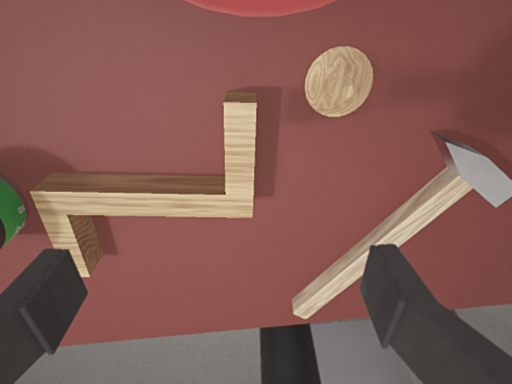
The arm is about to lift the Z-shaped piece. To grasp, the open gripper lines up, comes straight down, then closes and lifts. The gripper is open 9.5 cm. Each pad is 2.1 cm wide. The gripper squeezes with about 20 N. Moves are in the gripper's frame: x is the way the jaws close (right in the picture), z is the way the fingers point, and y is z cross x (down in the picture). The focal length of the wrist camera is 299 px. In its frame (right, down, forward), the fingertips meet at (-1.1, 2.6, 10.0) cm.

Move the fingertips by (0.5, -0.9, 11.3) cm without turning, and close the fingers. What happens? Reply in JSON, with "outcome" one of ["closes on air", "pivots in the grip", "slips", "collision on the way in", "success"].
{"outcome": "success"}

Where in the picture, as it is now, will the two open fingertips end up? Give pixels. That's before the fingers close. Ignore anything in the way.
(169, 128) and (317, 126)

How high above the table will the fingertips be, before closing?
2.4 cm
